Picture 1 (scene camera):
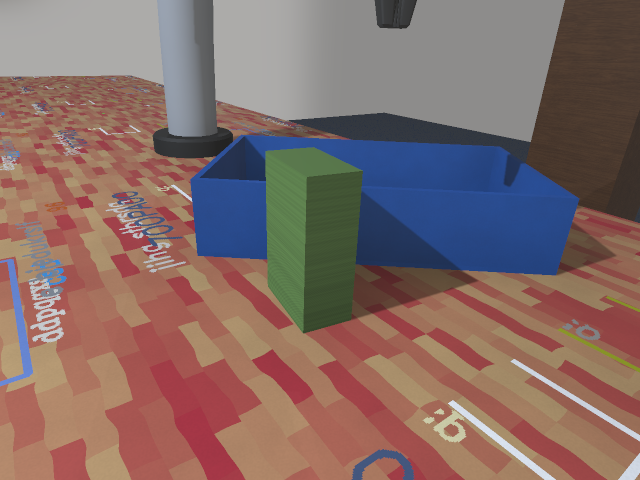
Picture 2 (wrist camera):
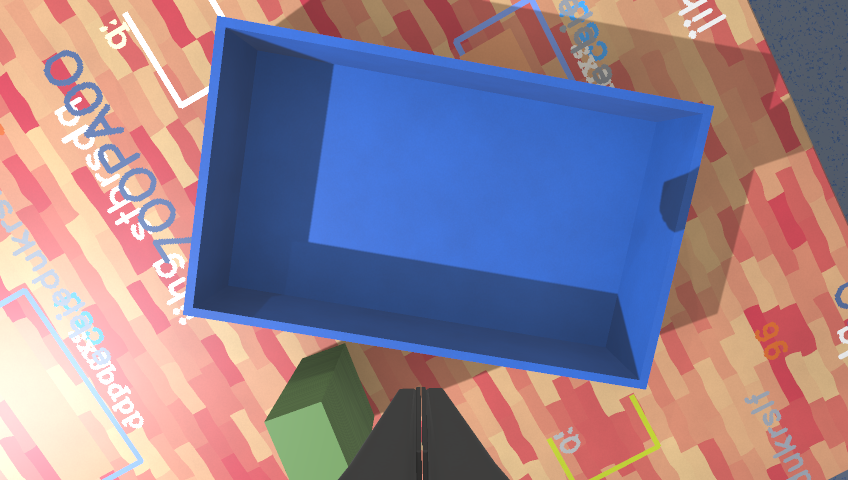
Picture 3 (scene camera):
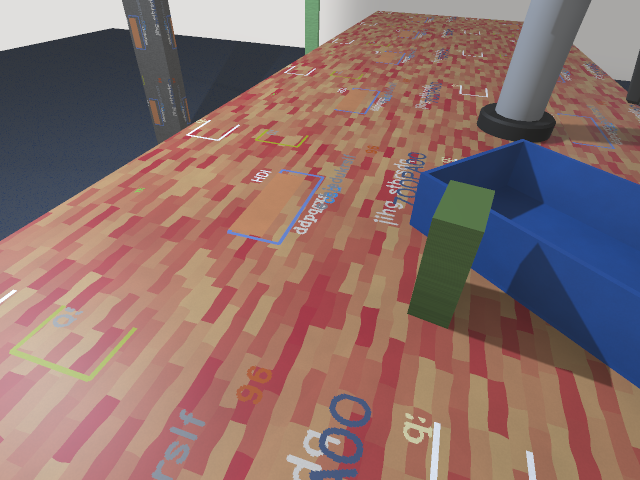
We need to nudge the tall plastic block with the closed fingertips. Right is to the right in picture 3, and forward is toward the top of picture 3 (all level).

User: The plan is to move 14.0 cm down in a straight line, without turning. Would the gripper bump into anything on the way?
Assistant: Yes.
